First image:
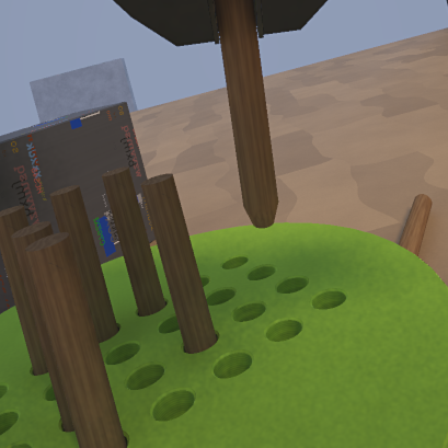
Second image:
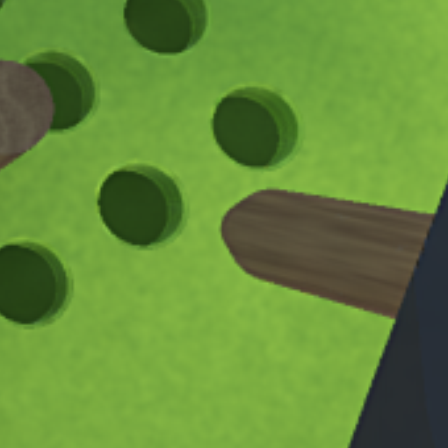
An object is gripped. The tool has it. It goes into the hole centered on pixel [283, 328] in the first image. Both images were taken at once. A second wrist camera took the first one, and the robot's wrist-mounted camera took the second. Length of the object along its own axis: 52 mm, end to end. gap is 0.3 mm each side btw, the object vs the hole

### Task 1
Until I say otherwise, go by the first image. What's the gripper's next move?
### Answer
Tilt the object's back end 6° left and 11° to the far side, pivoting on its tip. Move the object 1 mm left and 4 mm to the far side. Then guide it straight in.
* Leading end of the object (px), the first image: (263, 222)
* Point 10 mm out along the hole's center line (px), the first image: (270, 279)
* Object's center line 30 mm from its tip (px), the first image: (242, 66)
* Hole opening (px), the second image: (141, 204)
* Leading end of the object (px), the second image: (247, 229)
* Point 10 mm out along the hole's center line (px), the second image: (172, 192)
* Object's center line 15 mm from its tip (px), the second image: (356, 254)
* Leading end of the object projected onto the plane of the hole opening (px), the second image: (165, 250)
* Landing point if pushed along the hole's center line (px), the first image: (294, 338)
